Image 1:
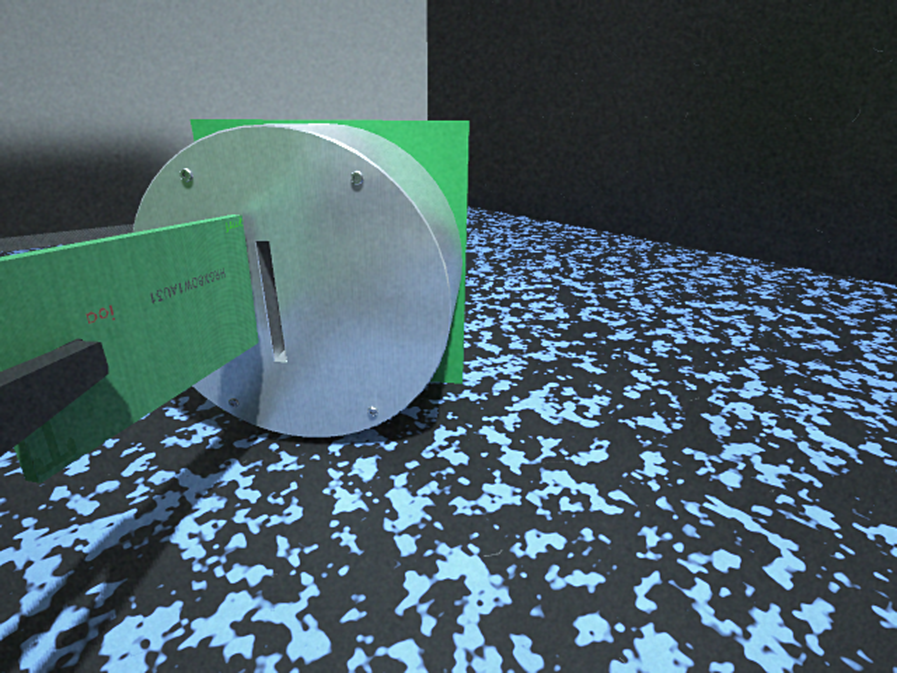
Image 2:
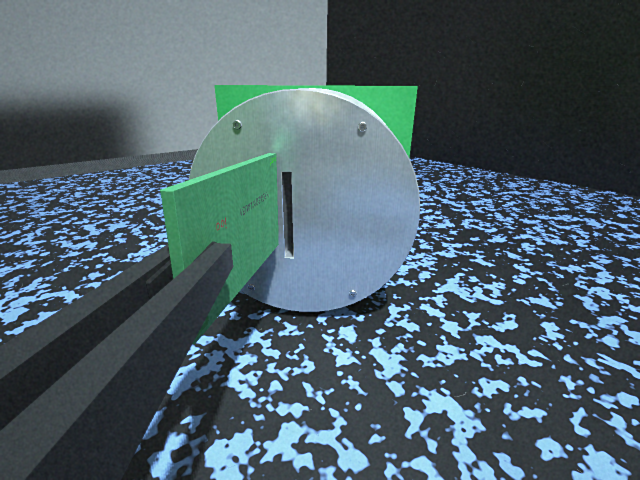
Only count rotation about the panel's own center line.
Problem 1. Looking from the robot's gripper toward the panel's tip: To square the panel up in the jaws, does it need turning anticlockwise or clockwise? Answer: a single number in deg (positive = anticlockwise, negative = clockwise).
0
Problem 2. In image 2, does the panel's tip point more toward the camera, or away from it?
Away
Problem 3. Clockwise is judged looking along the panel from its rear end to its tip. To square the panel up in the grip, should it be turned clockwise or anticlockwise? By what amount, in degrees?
0°
